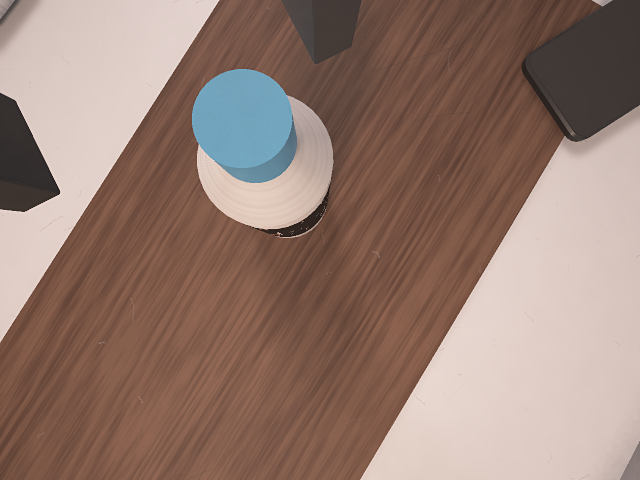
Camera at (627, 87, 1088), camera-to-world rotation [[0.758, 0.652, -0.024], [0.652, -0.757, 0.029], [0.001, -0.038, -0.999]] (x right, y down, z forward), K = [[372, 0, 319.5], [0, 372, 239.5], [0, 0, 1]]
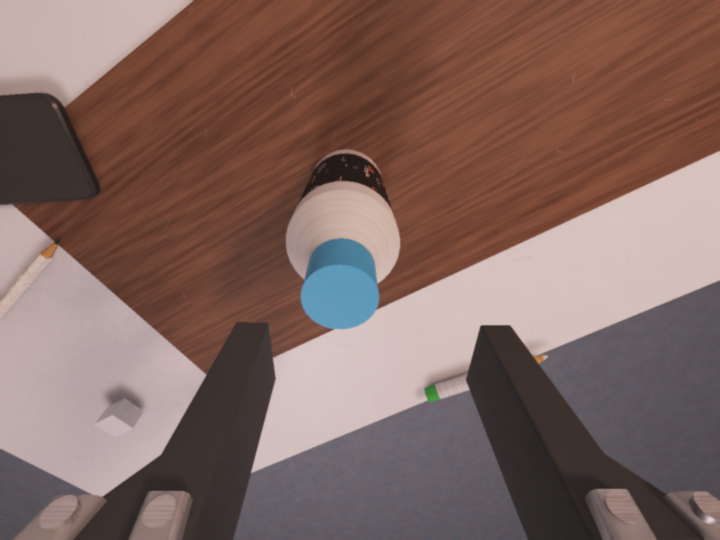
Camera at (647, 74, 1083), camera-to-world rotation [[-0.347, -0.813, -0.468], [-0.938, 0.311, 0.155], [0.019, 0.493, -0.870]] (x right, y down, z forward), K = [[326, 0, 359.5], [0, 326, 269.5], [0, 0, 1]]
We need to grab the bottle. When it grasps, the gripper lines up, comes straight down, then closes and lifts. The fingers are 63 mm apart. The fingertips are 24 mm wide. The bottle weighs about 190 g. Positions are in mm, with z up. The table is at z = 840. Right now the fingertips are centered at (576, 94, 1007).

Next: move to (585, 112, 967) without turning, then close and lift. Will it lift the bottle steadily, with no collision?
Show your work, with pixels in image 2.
Open fingertips: (244, 280) and (396, 282)
Their height above the table: 127 mm
Way in: clear.
The fingers overlap it by 20 mm from their tips.
Width at the pads: 28 mm
Once gripped, the pads press on it head-on.
Weight: about 190 g
Center of mass: (344, 216), 5 mm horizontally from the middle of where it's gripped
The pads can hold that.
Answer: Yes.

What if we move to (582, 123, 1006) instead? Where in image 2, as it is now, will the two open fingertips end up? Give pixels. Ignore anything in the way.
(183, 362) and (379, 364)

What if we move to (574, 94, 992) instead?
(284, 327) and (460, 329)

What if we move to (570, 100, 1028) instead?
(245, 429) and (478, 429)

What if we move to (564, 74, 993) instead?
(347, 334) and (522, 336)

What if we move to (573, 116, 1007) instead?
(215, 378) and (407, 379)

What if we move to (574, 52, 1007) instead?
(403, 320) and (611, 322)

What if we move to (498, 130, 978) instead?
(292, 436) and (413, 436)

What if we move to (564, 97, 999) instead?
(285, 364) and (463, 366)
